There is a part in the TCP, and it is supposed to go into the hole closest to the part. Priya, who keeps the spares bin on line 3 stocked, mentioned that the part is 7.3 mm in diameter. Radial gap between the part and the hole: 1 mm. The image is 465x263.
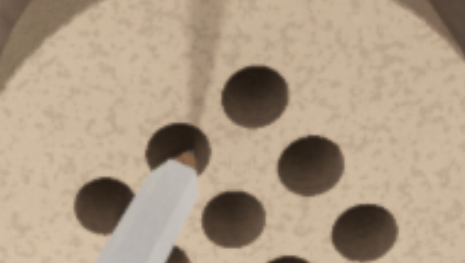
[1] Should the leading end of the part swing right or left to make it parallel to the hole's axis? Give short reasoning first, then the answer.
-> Leading end at (191,152)
30 mm back along its center line: (148,230)
If it were straight, that would be at (197,235)
The difference has a component of 49.1 px left
At about 8.16 px/mm, that's 49.1 / 8.16 = 6.0 mm
Its rear end leans asin(6.0 / 30) = 12° that way, so its leading end points right
So: left
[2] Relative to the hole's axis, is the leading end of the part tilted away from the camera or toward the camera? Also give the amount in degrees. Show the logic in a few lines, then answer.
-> Leading end at (191,152)
30 mm back along its center line: (148,230)
If it were straight, that would be at (197,235)
The difference has a component of 7.1 px toward the camera
At about 7.36 px/mm, that's 7.1 / 7.36 = 1.0 mm
Its rear end leans asin(1.0 / 30) = 2° that way, so its leading end points away from the camera
So: 2° away
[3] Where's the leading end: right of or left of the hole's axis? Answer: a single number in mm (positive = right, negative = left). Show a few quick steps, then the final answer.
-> Leading end at (191,152), hole at (178,153)
Gap along the axis ≈ 0.2 mm
Pushed straight in, it lands at (191,151)
Its miss has a component of 13.5 px right
Scale that way ≈ 7.17 px/mm
Offset = 13.5 / 7.17 = 1.9 mm
So: 1.9
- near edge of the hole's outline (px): (176,122)
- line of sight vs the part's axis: 21°
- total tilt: 12°
